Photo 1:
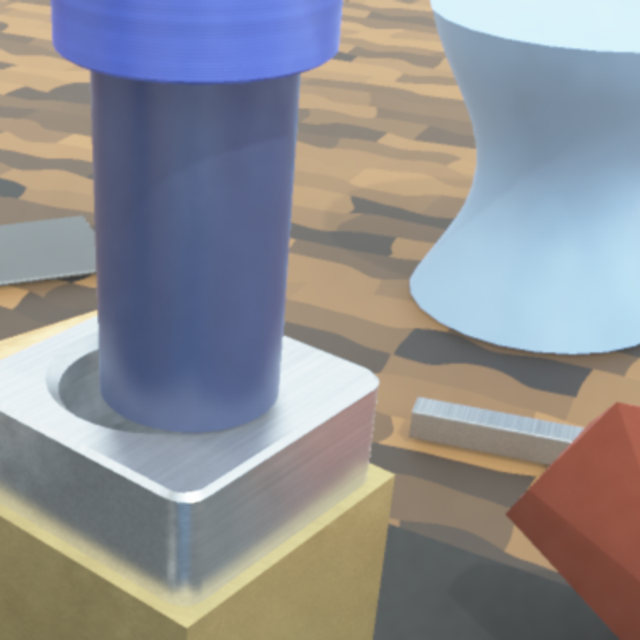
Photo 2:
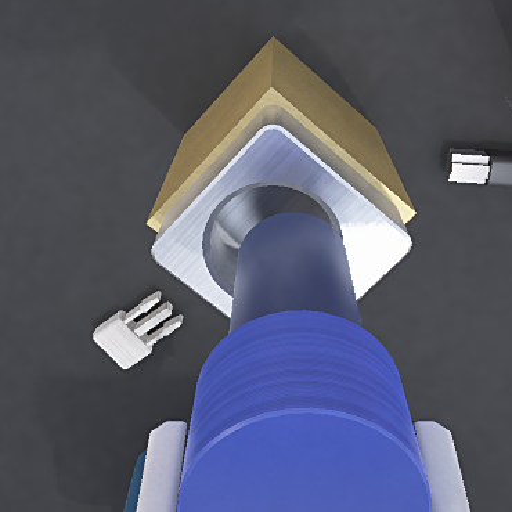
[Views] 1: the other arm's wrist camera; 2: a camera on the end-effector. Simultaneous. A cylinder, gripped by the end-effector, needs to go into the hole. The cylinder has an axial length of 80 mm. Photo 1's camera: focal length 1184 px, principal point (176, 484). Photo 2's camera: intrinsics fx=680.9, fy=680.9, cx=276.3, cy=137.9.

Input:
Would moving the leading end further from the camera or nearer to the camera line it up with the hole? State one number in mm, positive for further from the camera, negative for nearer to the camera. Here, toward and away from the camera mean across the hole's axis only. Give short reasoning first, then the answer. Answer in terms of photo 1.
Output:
Photo 1: leading end at (189, 384), hole at (158, 374)
Photo 2: leading end at (292, 262), hole at (272, 247)
Let g be the gap along the axis, d the offset away from photo 1's camera, and s the offset to the right in photo 1
s ≈ 5.1 mm
In photo 1 it looks -1.7 mm out along the axis: 0.87 g + 0.49 d - 0.01 s = -1.7
In photo 2 it looks 4.0 mm out along the axis: 0.45 g - 0.89 d - 0.01 s = 4.0
Solving: g = 0.5 mm, d = -4.3 mm
So: 4.3
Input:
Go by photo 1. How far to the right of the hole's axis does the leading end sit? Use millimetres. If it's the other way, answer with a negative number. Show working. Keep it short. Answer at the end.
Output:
Leading end at (189, 384), hole at (158, 374)
Gap along the axis ≈ 0.6 mm
Pushed straight in, it lands at (189, 387)
Its miss has a component of 31.4 px to the right
Scale that way ≈ 6.1 px/mm
Offset = 31.4 / 6.1 = 5.1 mm
So: 5.1
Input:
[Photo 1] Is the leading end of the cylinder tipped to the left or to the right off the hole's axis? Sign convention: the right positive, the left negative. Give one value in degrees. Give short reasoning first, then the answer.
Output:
Leading end at (189, 384)
50 mm back along its center line: (195, 69)
If it were straight, that would be at (194, 69)
The difference has a component of 0.5 px to the right
At about 7.24 px/mm, that's 0.5 / 7.24 = 0.1 mm
Its rear end leans asin(0.1 / 50) = 0° that way
So: 0
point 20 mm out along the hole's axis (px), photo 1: (158, 262)
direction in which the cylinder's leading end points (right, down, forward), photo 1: [-0.01, 0.82, 0.57]
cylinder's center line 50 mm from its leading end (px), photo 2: (298, 386)
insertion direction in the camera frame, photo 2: [0.00, -0.31, 0.95]
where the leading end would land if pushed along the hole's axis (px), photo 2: (292, 261)
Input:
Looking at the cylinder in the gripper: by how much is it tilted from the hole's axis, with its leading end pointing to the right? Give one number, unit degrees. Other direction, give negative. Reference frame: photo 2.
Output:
0
